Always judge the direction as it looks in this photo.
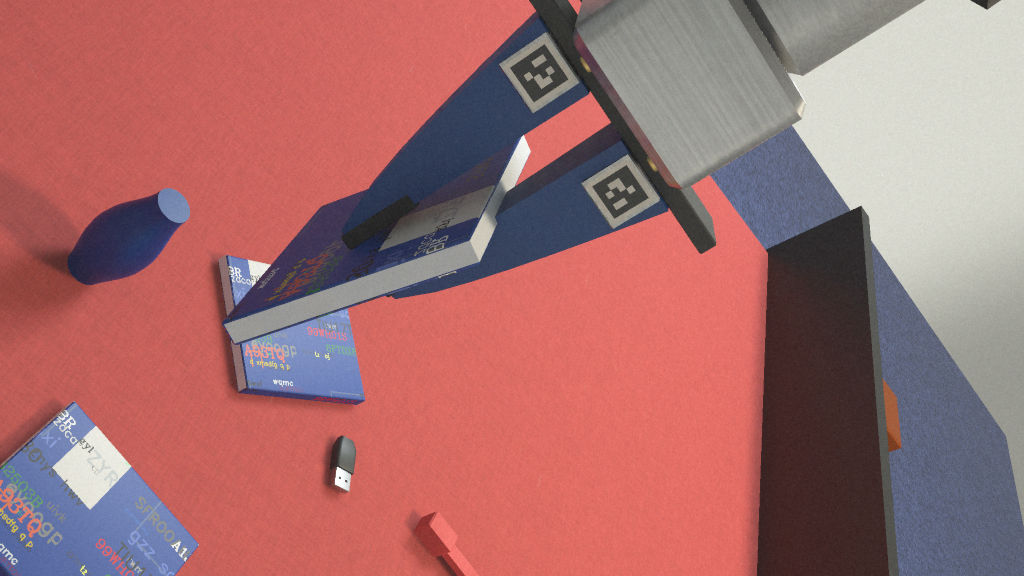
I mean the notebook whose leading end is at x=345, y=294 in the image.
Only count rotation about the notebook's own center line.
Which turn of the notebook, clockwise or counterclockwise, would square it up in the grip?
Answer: counterclockwise

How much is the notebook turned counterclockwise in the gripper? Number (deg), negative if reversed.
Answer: -12
